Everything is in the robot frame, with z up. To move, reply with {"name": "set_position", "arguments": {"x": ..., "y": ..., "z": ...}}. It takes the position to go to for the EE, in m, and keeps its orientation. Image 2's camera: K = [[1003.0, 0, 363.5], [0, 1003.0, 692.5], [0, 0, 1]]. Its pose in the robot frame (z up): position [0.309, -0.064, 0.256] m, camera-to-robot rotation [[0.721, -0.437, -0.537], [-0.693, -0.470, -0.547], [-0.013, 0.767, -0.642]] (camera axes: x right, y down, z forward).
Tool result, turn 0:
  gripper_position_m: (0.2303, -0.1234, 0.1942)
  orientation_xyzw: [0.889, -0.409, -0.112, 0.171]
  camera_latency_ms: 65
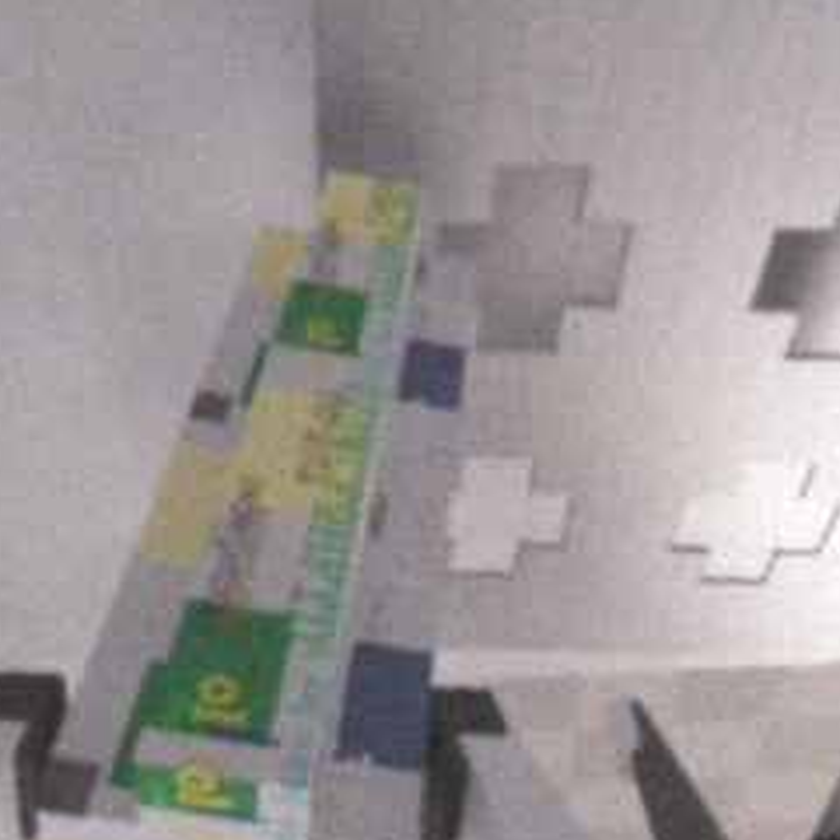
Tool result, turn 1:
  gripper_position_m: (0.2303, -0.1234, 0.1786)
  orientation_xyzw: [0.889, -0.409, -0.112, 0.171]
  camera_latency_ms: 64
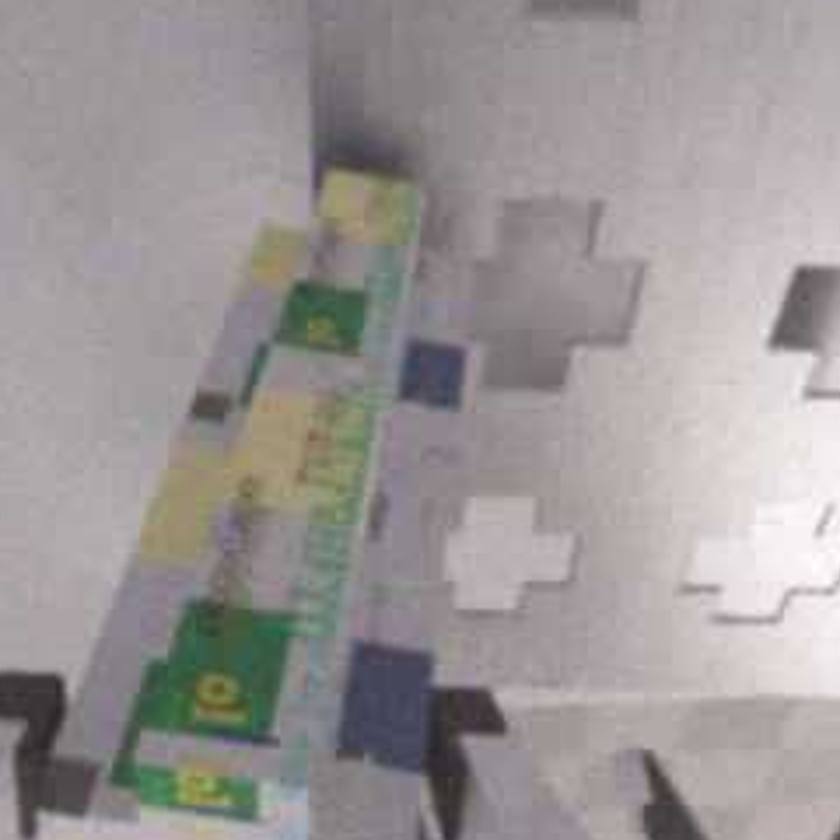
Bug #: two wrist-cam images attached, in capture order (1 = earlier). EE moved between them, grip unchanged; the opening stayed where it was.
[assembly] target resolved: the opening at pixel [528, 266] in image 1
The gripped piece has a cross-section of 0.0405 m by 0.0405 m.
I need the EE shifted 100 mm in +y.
{"name": "set_position", "arguments": {"x": 0.2303, "y": -0.0234, "z": 0.1786}}
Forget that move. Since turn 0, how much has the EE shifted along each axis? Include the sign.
(0.0000, 0.0000, -0.0156)
